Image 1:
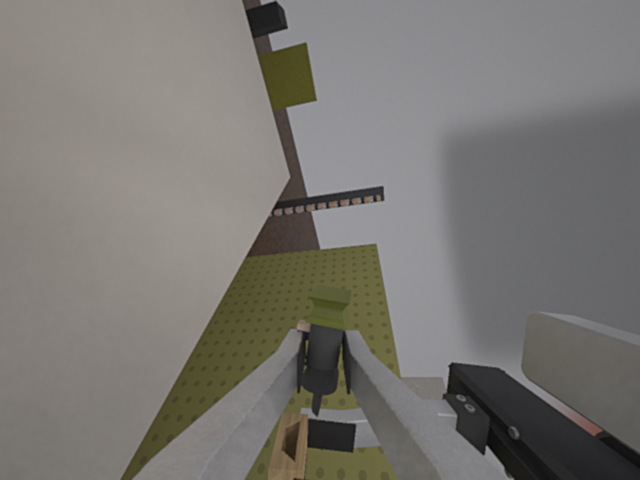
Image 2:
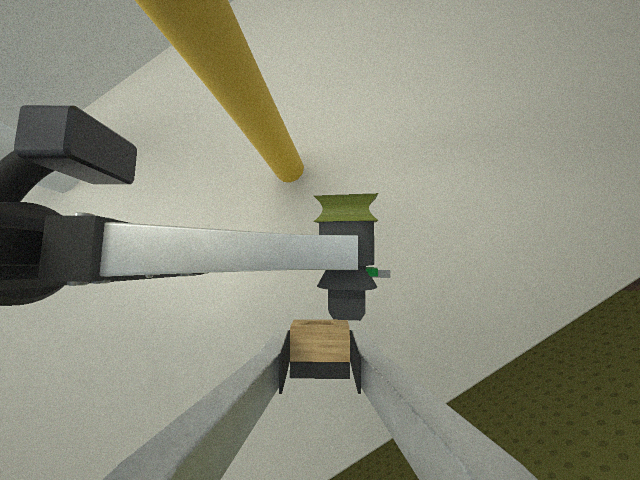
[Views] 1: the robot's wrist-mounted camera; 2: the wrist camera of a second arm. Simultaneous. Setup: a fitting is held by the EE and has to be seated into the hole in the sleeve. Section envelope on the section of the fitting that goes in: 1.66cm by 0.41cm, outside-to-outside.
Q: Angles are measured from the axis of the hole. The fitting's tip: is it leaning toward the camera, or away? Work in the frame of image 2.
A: away
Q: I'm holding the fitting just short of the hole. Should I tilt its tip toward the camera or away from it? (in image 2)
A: Toward the camera.
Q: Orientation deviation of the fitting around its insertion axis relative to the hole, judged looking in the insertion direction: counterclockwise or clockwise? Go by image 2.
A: clockwise
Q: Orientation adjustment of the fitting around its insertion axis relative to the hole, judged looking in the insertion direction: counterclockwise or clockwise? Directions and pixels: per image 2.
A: counterclockwise
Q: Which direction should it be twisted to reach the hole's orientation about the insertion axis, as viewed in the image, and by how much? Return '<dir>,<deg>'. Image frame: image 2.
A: counterclockwise,7.8
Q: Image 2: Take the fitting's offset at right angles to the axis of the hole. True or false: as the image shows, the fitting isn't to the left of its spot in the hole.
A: True
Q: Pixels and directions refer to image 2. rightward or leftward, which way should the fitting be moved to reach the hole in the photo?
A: leftward
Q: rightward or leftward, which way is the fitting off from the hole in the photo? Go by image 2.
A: rightward
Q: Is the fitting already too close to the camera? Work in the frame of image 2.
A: Yes
